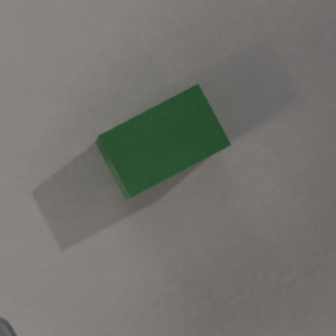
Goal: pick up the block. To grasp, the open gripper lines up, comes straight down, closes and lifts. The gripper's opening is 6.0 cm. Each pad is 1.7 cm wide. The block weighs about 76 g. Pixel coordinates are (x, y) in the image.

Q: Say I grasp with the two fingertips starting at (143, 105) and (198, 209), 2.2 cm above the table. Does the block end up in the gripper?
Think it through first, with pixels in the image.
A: Way in: clear.
The fingers overlap it by 2.3 cm from their tips.
Width at the pads: 3.3 cm
Once gripped, the pads press on it head-on.
Weight: about 76 g
Center of mass: (160, 143), 0.2 cm horizontally from the middle of where it's gripped
The pads can hold that.
Answer: Yes
